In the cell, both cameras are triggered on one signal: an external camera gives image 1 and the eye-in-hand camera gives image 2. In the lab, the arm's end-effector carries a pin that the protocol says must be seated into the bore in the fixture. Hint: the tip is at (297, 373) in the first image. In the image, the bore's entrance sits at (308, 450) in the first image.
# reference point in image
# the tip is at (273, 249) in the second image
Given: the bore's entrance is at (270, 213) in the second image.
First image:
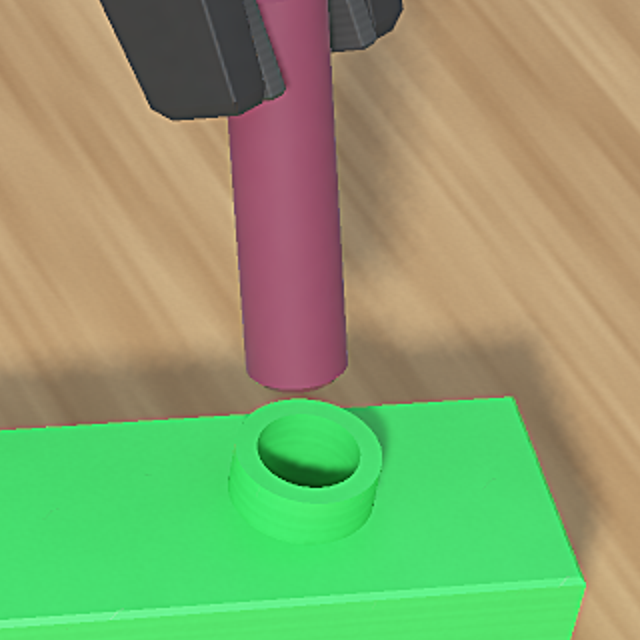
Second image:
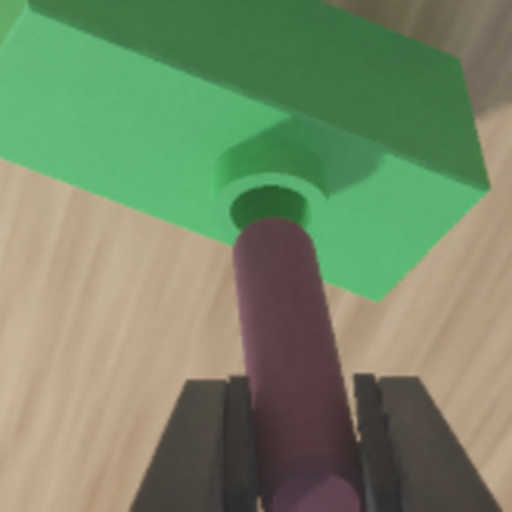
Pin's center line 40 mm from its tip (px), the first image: (275, 39)
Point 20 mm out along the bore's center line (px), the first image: (334, 320)
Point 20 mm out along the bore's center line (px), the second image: (279, 333)
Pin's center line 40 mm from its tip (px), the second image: (307, 456)
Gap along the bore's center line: 9.4 mm
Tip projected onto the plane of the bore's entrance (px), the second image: (269, 196)
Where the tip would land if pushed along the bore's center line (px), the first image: (286, 433)
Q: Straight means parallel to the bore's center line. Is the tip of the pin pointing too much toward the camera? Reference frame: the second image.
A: No
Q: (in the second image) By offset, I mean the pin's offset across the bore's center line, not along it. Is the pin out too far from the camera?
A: No
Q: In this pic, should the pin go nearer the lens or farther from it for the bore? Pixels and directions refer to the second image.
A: Farther
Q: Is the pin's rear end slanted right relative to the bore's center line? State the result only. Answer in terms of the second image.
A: Yes
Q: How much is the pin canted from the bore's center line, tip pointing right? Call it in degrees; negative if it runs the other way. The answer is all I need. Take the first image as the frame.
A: +13
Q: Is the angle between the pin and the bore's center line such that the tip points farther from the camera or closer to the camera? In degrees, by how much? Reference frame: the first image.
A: Closer, 14°
